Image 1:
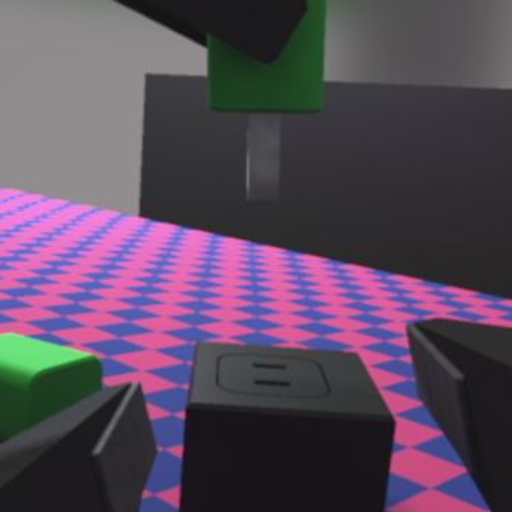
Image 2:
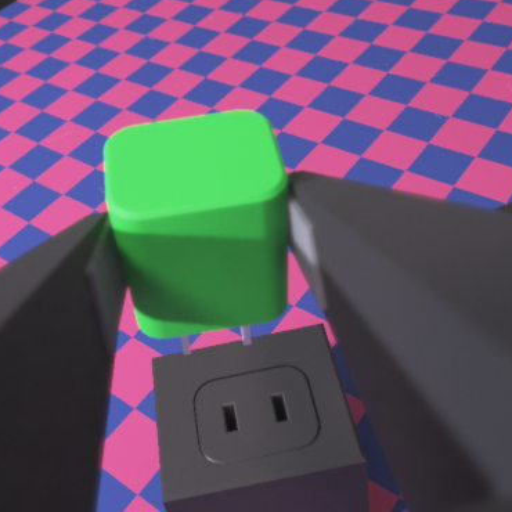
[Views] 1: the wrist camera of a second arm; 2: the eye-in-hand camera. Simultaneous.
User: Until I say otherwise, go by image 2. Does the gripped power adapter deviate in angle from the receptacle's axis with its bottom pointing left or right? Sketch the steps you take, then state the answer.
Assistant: Bottom at [215, 338]
50 mm back along its center line: [192, 165]
If it were straight, that would be at [168, 155]
The difference has a component of 21.5 px right
At about 5.99 px/mm, that's 21.5 / 5.99 = 3.6 mm
Its back end leans asin(3.6 / 50) = 4° that way, so its bottom points left
So: Left
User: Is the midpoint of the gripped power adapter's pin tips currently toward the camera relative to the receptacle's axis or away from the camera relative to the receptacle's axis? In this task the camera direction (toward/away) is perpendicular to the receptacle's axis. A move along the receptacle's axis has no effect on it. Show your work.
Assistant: Image 2: bottom at [215, 338], receptacle at [254, 412]
Image 1: bottom at [262, 196], receptacle at [271, 374]
Let g be the gap along the axis, d the offset away from image 2's camera, and s the offset to the right in image 2
s ≈ -4.8 mm
In image 2 it looks 16.4 mm out along the axis: 0.54 g + 0.84 d + 0.02 s = 16.4
In image 1 it looks 38.0 mm out along the axis: 0.96 g + 0.04 d - 0.29 s = 38.0
Solving: g = 38.3 mm, d = -5.0 mm
So: Toward
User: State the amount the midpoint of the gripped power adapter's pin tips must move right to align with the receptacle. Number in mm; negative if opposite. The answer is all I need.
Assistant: 4.8
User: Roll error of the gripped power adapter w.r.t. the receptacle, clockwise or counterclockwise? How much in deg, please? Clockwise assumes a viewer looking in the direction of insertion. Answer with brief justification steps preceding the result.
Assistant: Across its bottom, its midline runs from [182, 343] to [248, 332]
Matched to the receptacle, that would run from [182, 343] to [248, 332]
So it's rolled about 0°
So: 0°
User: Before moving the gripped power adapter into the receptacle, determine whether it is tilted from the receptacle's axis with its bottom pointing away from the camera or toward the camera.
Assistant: Away
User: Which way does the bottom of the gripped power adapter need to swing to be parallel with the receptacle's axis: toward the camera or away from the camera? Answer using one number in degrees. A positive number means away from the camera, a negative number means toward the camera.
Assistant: -4
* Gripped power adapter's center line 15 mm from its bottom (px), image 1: [263, 124]
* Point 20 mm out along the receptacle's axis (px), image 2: [244, 365]
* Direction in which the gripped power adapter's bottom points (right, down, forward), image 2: [0.09, 0.72, 0.69]
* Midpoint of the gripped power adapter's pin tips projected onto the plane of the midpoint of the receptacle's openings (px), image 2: [240, 434]
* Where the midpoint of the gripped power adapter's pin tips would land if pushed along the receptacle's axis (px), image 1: [247, 366]
